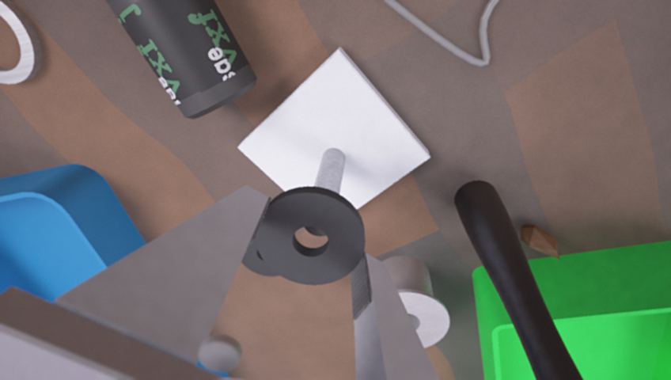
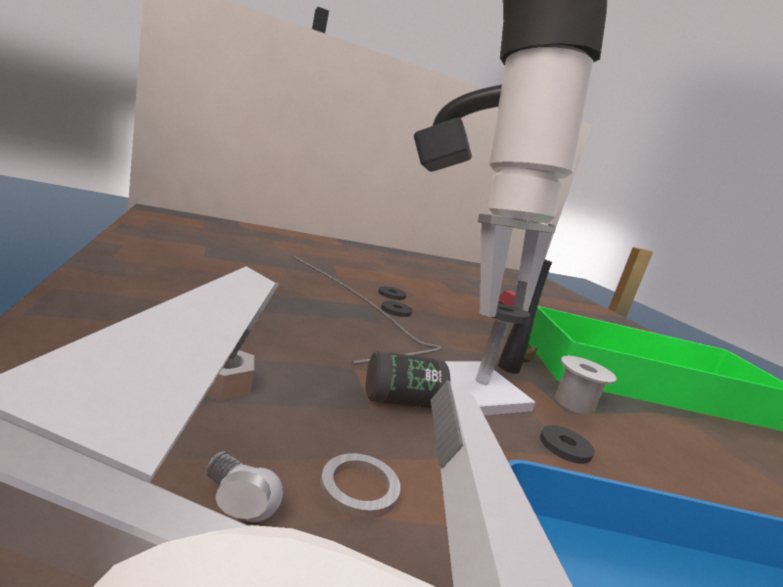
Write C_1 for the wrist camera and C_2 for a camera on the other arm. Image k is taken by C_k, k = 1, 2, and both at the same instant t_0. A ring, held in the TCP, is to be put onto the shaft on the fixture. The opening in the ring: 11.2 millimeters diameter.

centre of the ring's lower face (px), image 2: [504, 315]
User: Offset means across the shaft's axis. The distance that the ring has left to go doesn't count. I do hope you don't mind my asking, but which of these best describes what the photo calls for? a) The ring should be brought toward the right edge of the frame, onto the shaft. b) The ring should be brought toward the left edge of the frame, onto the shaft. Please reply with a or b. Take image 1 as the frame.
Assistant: a
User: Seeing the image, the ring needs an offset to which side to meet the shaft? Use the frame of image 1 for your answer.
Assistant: The right
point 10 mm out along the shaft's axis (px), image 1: [314, 242]
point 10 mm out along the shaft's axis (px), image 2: [506, 308]
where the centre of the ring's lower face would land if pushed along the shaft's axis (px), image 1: [314, 224]
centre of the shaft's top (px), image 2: [502, 320]
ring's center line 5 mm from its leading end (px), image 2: [506, 309]
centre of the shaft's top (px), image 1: [318, 223]
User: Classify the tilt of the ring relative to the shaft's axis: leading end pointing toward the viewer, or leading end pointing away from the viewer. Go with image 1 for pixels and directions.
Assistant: away
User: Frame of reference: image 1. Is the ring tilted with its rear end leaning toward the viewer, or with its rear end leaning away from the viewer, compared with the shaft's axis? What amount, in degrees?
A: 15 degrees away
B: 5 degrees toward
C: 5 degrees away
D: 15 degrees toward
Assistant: B
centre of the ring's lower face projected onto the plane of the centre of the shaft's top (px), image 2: [502, 321]
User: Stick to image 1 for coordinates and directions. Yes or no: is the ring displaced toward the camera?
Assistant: No
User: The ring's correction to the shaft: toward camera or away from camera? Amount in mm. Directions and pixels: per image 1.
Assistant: Toward camera, 1.0 mm.
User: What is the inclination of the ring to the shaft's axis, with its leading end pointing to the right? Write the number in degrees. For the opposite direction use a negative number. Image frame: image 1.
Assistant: -1
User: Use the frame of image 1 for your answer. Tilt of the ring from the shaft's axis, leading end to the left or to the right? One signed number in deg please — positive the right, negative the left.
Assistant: -1
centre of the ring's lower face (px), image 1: [312, 233]
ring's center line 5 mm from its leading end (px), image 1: [310, 242]
